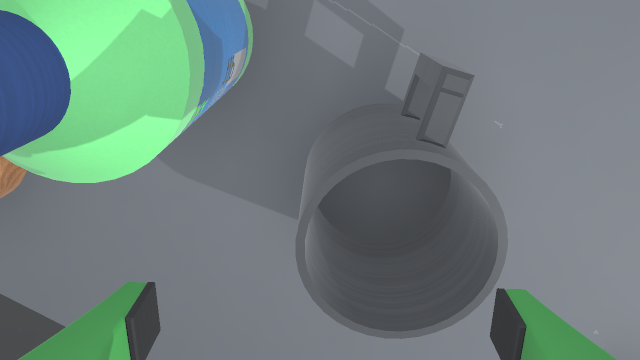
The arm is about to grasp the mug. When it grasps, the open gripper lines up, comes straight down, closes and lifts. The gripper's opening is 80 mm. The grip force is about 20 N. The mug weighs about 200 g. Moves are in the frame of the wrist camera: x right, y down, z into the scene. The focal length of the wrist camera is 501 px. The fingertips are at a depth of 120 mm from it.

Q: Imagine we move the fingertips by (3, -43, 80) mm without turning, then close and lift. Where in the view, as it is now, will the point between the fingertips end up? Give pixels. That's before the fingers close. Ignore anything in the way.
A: (329, 150)

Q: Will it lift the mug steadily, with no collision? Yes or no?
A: No

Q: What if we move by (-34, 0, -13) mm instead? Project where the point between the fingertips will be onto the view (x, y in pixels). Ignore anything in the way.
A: (167, 324)

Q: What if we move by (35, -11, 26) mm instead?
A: (445, 249)

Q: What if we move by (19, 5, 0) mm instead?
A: (403, 330)

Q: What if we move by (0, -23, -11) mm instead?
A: (325, 214)
